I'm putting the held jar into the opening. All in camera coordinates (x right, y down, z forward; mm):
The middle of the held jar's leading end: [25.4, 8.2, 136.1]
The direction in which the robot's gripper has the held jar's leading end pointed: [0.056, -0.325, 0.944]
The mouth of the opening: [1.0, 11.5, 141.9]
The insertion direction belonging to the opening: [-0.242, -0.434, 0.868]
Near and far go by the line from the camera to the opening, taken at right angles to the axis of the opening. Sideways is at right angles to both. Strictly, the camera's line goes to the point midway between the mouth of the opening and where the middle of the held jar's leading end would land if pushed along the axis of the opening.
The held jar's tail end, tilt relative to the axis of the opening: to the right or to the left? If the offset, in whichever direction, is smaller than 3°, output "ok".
Left
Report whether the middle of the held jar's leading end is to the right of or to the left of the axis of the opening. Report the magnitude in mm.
22.4 mm right
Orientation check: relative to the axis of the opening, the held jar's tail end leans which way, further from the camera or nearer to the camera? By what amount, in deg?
16° nearer
